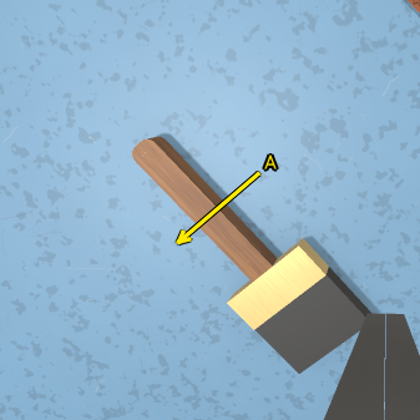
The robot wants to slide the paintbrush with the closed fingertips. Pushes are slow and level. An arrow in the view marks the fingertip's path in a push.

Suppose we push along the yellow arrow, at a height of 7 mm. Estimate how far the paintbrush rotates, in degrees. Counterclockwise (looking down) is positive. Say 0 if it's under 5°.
27
